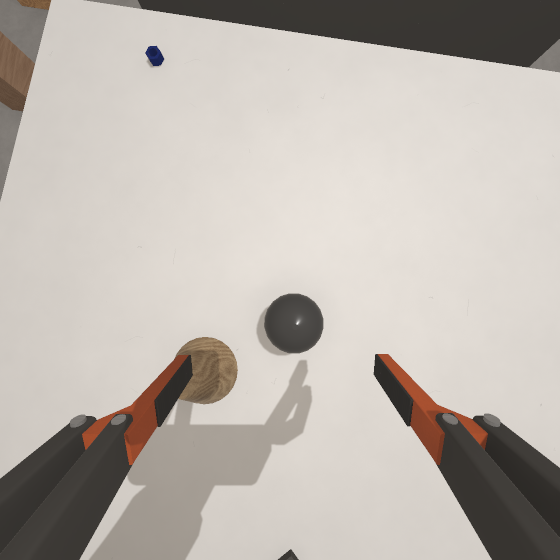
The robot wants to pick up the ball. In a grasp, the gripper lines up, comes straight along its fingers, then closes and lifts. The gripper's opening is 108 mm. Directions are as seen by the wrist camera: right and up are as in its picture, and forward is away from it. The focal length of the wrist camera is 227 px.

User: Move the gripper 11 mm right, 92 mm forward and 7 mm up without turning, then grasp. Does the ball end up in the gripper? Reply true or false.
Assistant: true

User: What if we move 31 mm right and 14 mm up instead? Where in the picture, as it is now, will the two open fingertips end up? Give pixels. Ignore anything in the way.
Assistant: (244, 341) and (427, 340)

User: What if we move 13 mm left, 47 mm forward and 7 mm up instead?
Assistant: (199, 334) and (333, 333)

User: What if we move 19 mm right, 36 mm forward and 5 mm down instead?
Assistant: (235, 353) and (378, 353)

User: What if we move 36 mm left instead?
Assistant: (132, 365) and (313, 364)

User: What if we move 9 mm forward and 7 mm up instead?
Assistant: (197, 348) and (368, 347)

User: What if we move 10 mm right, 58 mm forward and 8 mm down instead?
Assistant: (230, 348) and (358, 348)

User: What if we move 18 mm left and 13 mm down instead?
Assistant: (162, 387) and (344, 386)
